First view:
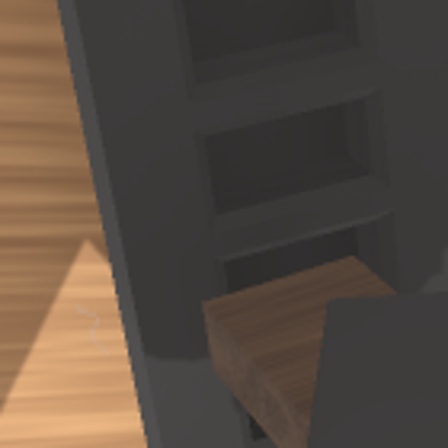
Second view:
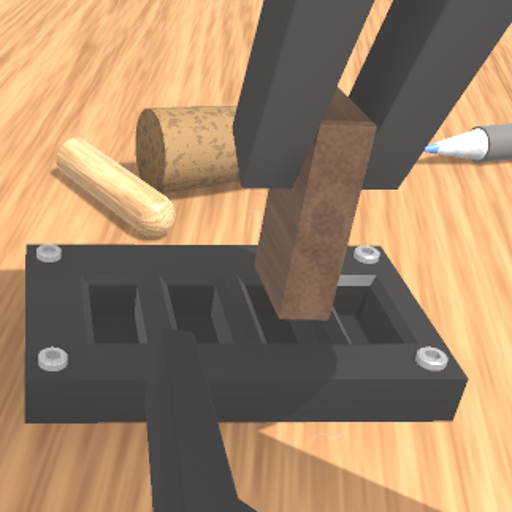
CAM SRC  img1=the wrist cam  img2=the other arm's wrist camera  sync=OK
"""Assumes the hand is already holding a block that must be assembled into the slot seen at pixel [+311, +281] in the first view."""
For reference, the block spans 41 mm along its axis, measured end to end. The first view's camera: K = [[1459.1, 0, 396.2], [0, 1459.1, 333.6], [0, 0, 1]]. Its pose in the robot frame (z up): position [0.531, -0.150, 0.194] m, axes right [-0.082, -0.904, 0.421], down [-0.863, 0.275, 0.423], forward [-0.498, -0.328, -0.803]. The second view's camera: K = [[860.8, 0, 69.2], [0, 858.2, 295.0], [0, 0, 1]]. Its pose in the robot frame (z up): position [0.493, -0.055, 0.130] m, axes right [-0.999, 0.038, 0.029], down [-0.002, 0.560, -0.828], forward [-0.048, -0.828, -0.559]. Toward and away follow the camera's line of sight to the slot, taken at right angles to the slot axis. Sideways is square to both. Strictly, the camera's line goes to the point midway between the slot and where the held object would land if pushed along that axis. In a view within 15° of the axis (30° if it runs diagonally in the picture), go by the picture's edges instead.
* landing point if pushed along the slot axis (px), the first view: (259, 284)
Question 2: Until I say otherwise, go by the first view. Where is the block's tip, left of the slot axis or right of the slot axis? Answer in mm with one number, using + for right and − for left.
-5.5
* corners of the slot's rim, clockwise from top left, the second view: (246, 278), (294, 279), (321, 338), (268, 338)
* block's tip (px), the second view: (289, 293)
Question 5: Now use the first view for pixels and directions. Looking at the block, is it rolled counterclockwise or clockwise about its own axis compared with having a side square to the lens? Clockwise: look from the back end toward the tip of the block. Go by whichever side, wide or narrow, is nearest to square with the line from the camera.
clockwise
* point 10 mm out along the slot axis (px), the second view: (289, 268)
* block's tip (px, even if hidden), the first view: (281, 309)
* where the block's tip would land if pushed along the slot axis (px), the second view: (282, 327)
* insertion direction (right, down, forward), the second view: [-0.03, 0.83, 0.56]
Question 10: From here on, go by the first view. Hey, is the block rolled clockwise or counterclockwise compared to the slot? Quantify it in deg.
0 degrees
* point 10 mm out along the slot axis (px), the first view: (339, 310)
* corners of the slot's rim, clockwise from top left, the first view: (228, 266), (382, 224), (388, 294), (239, 338)
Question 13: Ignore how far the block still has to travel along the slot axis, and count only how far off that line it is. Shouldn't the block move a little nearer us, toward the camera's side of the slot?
No
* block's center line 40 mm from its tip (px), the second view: (329, 106)
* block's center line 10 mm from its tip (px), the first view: (314, 343)
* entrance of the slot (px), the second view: (282, 307)
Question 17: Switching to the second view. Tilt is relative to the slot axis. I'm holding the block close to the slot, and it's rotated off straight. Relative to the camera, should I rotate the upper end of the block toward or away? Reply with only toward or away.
toward
